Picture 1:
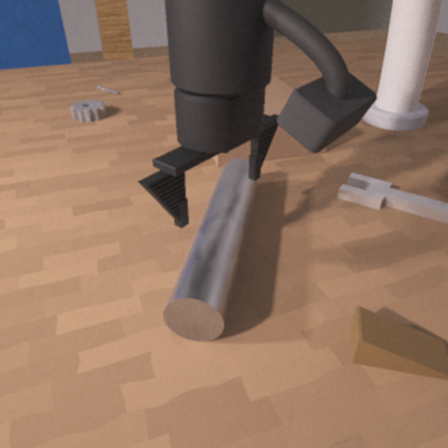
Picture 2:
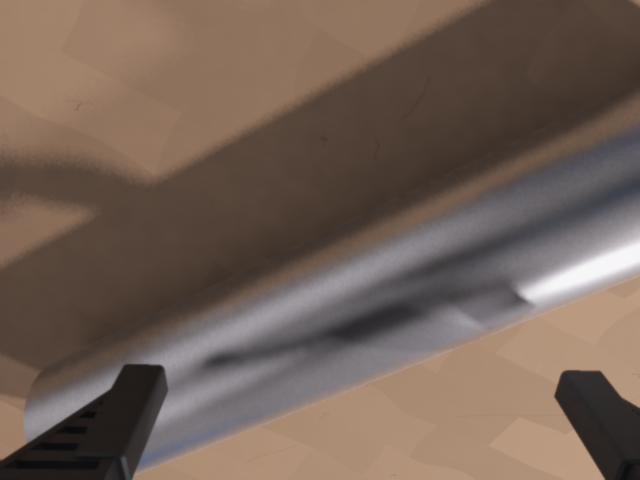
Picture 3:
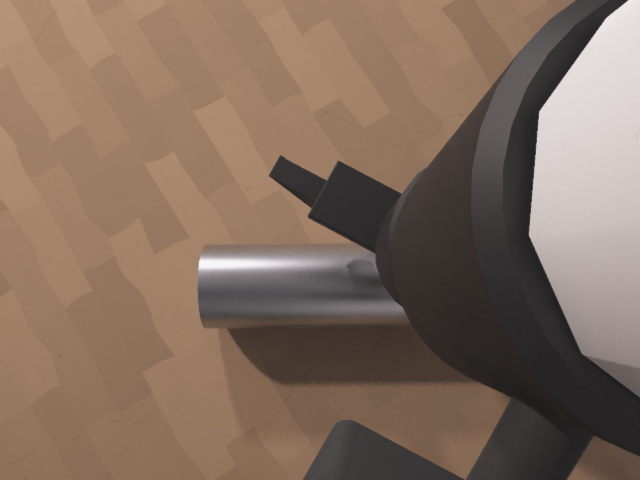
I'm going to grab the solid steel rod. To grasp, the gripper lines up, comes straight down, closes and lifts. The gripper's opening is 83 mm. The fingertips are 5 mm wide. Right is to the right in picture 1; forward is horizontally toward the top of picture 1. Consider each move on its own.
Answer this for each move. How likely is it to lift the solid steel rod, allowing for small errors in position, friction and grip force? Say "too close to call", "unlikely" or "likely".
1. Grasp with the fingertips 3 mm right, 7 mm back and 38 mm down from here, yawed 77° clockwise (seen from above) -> too close to call
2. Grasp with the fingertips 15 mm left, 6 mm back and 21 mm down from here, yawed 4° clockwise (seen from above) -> unlikely
